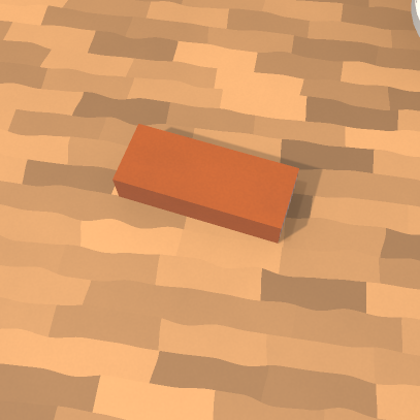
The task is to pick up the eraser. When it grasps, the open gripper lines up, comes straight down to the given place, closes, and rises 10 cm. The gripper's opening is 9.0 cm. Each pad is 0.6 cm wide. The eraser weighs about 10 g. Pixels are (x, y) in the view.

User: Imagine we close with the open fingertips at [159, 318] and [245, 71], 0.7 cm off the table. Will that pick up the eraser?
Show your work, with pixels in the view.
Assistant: Way in: clear.
The fingers overlap it by 0.5 cm from their tips.
Width at the pads: 2.0 cm
Once gripped, the pads press on it head-on.
Weight: about 10 g
Center of mass: [207, 182], 0.0 cm horizontally from the middle of where it's gripped
The pads can hold that.
Answer: Yes.
